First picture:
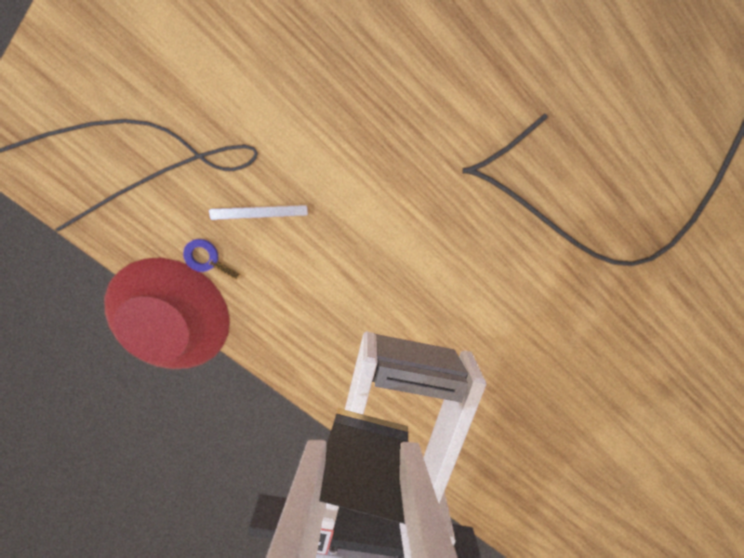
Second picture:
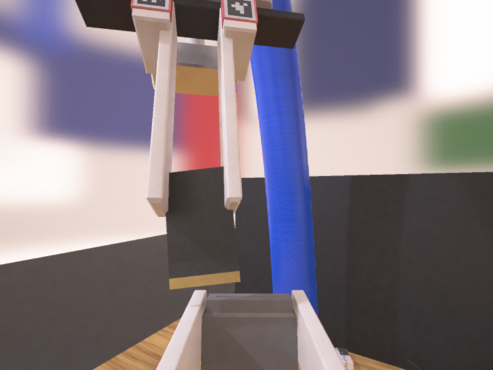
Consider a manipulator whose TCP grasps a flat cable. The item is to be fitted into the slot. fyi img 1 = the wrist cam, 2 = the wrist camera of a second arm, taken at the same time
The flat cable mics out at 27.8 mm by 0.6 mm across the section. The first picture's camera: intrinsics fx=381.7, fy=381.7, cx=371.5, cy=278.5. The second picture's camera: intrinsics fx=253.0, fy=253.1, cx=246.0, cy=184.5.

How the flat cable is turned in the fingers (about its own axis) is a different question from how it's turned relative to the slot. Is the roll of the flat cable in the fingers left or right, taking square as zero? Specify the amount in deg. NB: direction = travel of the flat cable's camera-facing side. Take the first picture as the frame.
right, 12 degrees
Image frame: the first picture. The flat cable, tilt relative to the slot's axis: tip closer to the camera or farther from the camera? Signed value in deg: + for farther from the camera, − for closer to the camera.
+5
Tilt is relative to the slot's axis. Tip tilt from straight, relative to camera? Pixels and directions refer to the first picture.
5° away from the camera.
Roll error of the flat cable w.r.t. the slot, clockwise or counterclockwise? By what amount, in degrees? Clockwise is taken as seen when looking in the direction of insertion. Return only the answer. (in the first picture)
clockwise, 1 degree
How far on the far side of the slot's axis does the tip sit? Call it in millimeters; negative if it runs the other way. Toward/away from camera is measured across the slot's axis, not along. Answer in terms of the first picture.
+5.3
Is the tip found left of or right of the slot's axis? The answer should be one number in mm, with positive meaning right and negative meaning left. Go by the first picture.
-21.0
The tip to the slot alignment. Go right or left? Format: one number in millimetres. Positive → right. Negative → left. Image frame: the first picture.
+21.0
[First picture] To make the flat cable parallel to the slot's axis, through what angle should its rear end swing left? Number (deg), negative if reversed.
-5
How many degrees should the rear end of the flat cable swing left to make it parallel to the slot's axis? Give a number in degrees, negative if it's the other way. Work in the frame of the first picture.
-5
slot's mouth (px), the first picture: [421, 384]
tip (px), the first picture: [372, 417]
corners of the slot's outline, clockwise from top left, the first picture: [387, 377], [456, 389], [455, 392], [386, 379]
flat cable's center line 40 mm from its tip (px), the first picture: [363, 493]
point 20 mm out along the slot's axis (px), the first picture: [430, 414]
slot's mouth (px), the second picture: [249, 296]
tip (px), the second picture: [205, 285]
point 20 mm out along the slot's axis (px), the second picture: [249, 250]
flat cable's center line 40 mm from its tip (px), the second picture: [197, 185]
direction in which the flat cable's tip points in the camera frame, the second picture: [0.11, 0.98, -0.17]
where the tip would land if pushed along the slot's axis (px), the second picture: [204, 307]
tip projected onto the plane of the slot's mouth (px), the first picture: [372, 405]
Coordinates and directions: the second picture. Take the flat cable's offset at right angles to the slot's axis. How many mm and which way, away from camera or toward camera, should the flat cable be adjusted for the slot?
11.7 mm away from the camera.
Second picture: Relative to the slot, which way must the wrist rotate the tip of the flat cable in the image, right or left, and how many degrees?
Left, 6 degrees
